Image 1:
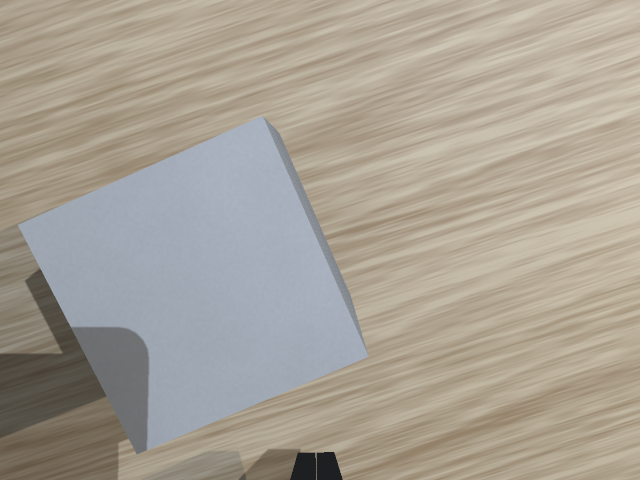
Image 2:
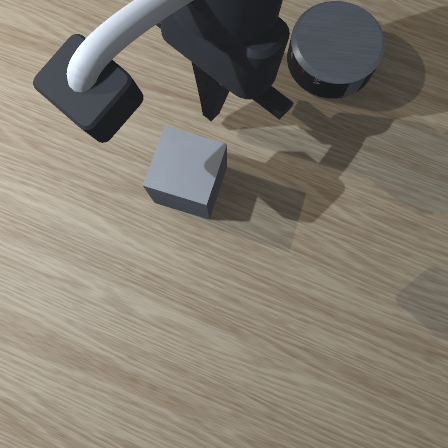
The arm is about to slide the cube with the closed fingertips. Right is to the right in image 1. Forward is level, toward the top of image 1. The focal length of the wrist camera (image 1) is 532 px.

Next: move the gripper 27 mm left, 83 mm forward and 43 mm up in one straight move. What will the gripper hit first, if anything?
The cube

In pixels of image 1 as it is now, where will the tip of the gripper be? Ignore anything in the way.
[159, 160]

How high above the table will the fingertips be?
65 mm

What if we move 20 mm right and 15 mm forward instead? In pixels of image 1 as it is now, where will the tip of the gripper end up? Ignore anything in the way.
[391, 416]

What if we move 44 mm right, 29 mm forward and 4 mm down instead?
[477, 359]

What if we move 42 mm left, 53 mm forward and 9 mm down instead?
[162, 271]
